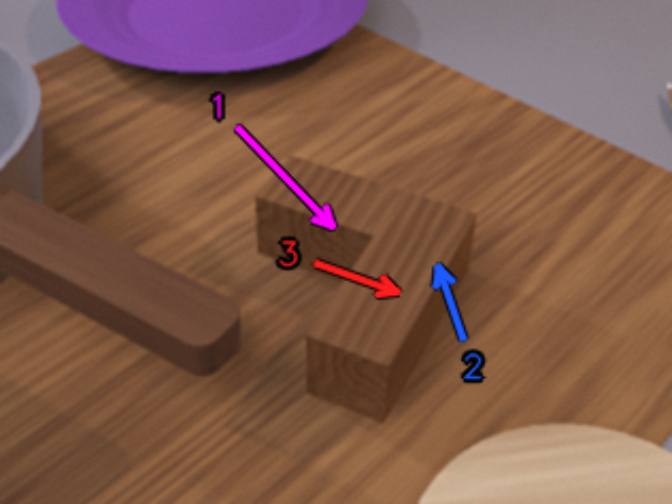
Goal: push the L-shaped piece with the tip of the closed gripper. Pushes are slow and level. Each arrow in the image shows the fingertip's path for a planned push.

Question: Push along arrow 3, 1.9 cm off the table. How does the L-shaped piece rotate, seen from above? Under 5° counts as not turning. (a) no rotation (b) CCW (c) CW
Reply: b
